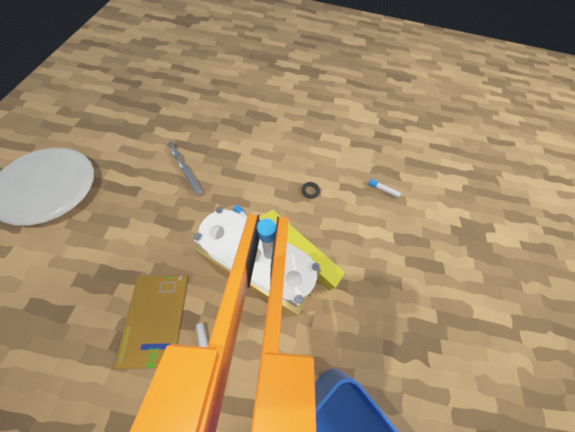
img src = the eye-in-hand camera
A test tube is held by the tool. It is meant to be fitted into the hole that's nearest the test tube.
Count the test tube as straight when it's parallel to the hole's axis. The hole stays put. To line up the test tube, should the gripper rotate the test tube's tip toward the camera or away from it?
Rotate the tip 2.7° away from the camera.

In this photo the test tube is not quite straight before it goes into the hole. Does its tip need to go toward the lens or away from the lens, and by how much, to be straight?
Away from the lens, 2.7°

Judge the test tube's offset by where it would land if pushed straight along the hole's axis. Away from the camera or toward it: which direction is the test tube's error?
Toward the camera.

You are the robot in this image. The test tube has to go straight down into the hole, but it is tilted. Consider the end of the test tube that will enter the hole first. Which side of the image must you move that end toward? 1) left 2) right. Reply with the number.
1

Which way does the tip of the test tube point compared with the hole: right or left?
Right
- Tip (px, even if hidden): x=269, y=254
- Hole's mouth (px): x=253, y=254
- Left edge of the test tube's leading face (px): x=264, y=254
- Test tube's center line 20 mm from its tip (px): x=268, y=244
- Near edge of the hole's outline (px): x=254, y=262
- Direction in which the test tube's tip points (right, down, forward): [-0.04, 0.46, 0.89]
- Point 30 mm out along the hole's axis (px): x=251, y=242
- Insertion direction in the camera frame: [-0.08, 0.42, 0.90]

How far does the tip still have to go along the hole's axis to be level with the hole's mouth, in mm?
Can't tell exactly from this far: about 0 to 9 mm. A closer look would help.
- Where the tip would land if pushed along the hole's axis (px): x=269, y=255
